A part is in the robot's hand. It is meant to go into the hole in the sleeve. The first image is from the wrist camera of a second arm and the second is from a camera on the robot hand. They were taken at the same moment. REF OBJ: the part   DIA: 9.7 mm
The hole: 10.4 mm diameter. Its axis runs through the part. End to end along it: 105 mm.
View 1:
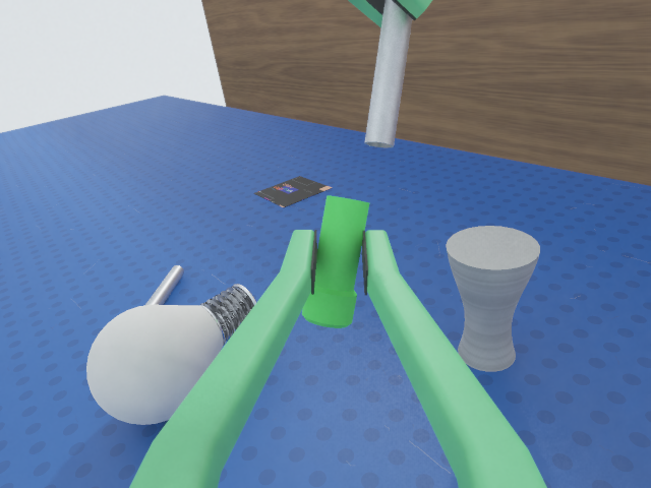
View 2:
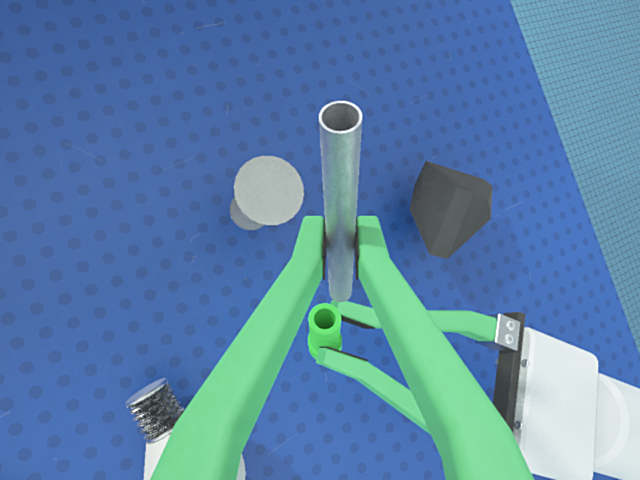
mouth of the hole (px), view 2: [324, 318]
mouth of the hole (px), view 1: [348, 199]
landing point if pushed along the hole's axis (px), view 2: [339, 308]
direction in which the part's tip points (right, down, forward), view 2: [0.04, 0.47, 0.88]
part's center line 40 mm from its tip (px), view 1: [396, 23]
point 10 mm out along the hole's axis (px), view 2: [324, 310]
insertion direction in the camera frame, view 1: [-0.17, 0.98, 0.07]
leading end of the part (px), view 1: [379, 145]
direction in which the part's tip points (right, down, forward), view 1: [-0.14, 0.99, 0.05]
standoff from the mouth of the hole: 19.3 mm
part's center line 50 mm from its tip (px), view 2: [340, 236]
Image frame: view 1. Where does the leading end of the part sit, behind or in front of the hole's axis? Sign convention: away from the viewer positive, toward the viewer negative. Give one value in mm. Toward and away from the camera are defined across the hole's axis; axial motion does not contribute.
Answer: -5.1
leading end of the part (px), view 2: [340, 291]
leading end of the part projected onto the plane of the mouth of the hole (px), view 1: [368, 202]
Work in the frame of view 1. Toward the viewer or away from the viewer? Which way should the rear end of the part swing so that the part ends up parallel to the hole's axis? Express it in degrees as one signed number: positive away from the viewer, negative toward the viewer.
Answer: -1
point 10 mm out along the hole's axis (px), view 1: [353, 170]
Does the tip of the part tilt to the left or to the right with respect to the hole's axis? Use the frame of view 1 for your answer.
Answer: right
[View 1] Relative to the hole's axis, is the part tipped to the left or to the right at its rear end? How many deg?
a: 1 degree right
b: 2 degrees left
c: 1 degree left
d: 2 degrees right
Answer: b
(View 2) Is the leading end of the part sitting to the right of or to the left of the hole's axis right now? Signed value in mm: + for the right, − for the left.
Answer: 6.7
